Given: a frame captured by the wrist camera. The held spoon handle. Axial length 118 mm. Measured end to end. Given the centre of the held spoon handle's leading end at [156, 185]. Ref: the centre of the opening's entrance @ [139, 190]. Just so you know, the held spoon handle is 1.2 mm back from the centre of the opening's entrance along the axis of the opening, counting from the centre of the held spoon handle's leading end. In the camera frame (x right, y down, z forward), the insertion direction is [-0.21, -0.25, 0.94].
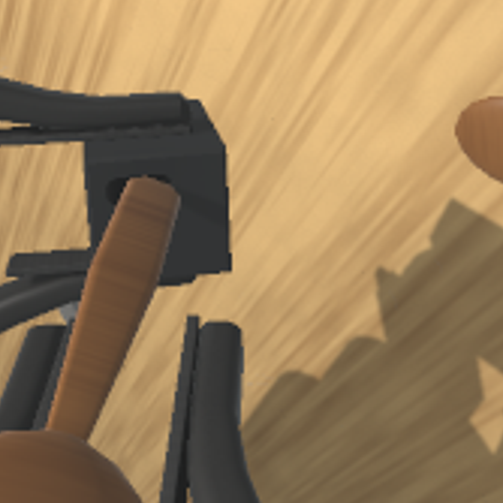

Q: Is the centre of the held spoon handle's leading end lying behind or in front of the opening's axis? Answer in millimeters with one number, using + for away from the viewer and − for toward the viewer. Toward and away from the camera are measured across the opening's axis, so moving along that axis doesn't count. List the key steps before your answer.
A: Leading end at [156, 185], opening at [139, 190]
Gap along the axis ≈ 1.2 mm
Pushed straight in, it lands at [156, 183]
Its miss has a component of 3.2 px toward the viewer
Scale that way ≈ 4.97 px/mm
Offset = 3.2 / 4.97 = 0.6 mm
Answer: -0.6
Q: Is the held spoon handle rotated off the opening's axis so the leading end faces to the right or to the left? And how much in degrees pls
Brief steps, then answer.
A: Leading end at [156, 185]
50 mm back along its center line: [109, 317]
If it were straight, that would be at [184, 294]
The difference has a component of 79.6 px to the left
At about 7.33 px/mm, that's 79.6 / 7.33 = 10.9 mm
Its tail end leans asin(10.9 / 50) = 13° that way, so its leading end points to the right
Answer: 13 degrees right
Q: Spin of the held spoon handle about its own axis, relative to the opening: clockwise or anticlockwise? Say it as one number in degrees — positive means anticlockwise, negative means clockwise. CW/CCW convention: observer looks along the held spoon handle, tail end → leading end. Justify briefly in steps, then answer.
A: Across its leading end, its midline runs from [140, 179] to [172, 190]
Matched to the opening, that would run from [140, 185] to [173, 184]
So it's rolled about 22° clockwise
Answer: -22
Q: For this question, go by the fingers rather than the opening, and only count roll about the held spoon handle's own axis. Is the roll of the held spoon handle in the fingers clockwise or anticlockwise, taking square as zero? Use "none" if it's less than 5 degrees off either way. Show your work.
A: Across its leading end, its midline runs from [140, 179] to [172, 190]
Square in the fingers, that would run from [140, 185] to [173, 184]
So it's rolled about 22° clockwise
Answer: clockwise
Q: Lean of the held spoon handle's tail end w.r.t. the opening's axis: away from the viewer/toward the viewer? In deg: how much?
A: 1 degree away
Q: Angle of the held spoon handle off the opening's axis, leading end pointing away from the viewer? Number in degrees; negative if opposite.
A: -1
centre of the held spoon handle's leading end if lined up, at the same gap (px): [140, 192]
